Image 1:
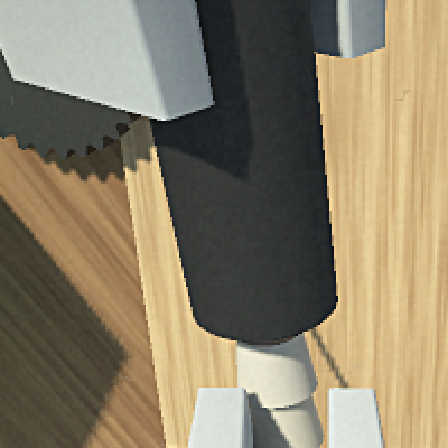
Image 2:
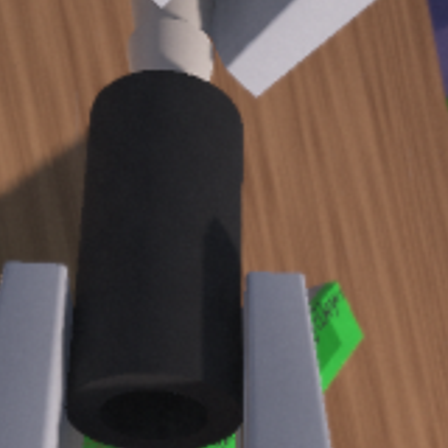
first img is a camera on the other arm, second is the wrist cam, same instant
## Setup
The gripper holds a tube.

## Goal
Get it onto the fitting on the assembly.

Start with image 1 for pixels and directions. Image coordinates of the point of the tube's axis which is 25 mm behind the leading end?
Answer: (220, 15)

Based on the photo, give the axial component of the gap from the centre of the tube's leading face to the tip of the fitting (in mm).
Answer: 2.5 mm

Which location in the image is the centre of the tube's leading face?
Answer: (266, 306)

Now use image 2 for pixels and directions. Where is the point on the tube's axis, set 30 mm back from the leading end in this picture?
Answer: (155, 404)

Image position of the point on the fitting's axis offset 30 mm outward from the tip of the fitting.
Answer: (158, 378)

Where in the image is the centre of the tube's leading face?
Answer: (167, 124)

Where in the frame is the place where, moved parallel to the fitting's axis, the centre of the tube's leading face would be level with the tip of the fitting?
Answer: (167, 104)

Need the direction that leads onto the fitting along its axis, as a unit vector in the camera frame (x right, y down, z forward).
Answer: [-0.04, -0.90, 0.43]

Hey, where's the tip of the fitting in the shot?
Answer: (168, 104)

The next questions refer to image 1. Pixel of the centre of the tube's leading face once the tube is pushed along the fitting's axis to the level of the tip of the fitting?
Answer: (269, 329)

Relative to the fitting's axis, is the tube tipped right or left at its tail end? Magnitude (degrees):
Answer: 0°

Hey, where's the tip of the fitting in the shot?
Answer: (268, 329)

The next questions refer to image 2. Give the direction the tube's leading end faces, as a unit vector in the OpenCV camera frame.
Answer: [-0.03, -0.90, 0.43]
